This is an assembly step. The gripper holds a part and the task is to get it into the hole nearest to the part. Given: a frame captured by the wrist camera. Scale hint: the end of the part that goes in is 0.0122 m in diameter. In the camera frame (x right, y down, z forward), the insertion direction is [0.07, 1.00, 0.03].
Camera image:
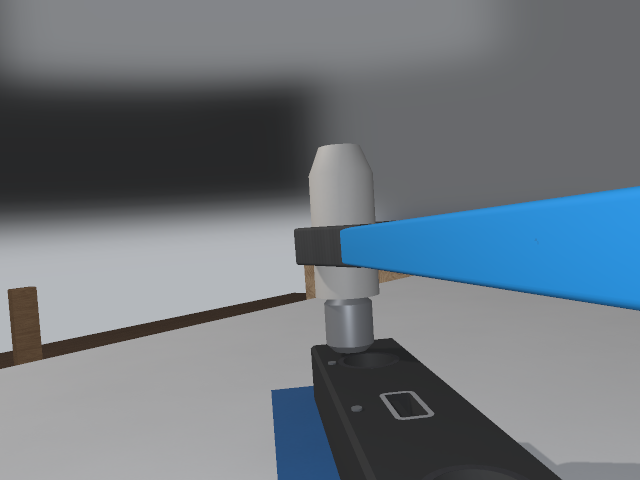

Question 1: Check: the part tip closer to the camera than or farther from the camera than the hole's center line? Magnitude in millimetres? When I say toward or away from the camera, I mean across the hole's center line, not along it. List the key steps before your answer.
Bottom at (350,349), hole at (368,360)
Gap along the axis ≈ 1.4 mm
Pushed straight in, it lands at (351,354)
Its miss has a component of 6.3 px farther from the camera
Scale that way ≈ 1.02 px/mm
Offset = 6.3 / 1.02 = 6.2 mm
=> Farther, 6.2 mm
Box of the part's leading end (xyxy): [334, 345, 367, 353]
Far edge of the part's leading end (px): (350,345)
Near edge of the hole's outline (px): (369,367)
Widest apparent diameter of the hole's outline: 51 px
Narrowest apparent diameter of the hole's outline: 13 px
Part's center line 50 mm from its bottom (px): (339,153)
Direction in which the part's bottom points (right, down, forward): [0.06, 1.00, 0.02]
